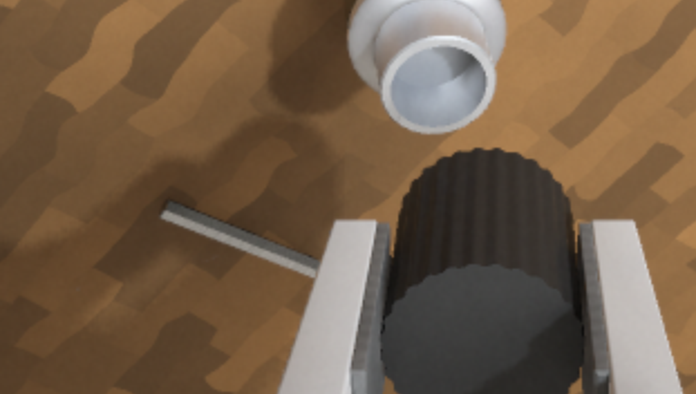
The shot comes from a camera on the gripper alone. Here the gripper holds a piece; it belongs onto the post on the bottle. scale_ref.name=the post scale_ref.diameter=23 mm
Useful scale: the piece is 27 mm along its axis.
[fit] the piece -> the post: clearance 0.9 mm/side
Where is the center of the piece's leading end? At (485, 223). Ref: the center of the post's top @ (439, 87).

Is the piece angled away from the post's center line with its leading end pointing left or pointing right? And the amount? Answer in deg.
right, 9.5°
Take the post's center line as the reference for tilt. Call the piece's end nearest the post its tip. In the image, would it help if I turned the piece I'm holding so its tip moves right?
No
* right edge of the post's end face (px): (493, 73)
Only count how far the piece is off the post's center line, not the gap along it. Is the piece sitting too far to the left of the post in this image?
No
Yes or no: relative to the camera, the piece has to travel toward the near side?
Yes
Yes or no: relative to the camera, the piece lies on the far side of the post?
Yes
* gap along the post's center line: 35 mm
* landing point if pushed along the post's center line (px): (455, 94)
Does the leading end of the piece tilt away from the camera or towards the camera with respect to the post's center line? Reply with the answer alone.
away
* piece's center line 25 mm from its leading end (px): (483, 337)
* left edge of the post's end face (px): (383, 101)
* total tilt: 12.0°
